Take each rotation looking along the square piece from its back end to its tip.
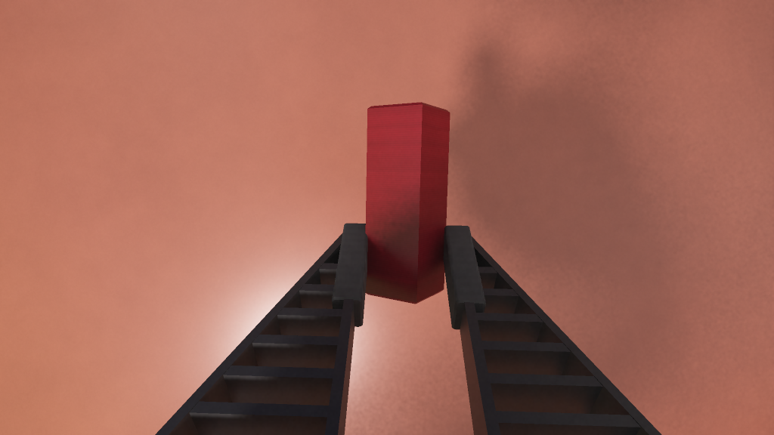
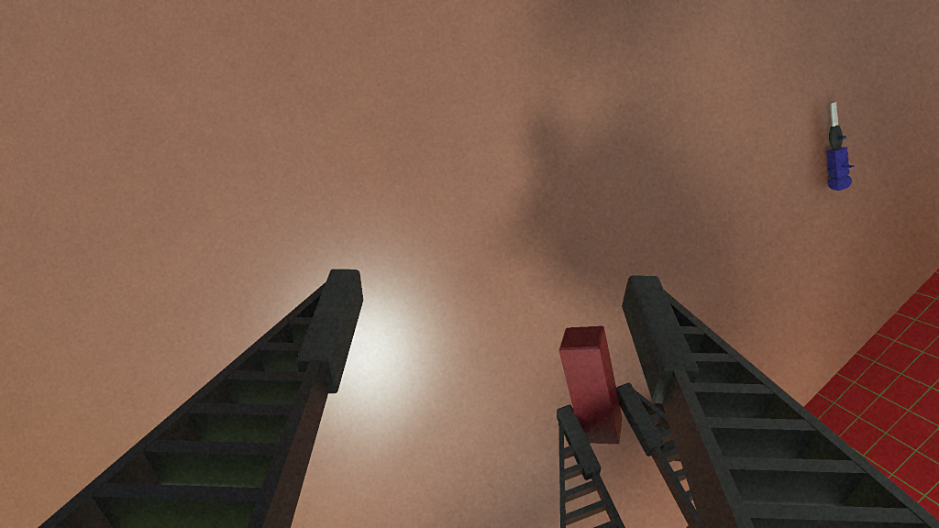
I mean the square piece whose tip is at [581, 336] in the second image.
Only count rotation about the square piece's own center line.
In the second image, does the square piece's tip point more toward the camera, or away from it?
Toward
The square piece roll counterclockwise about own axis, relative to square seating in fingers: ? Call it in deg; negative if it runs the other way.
31.7
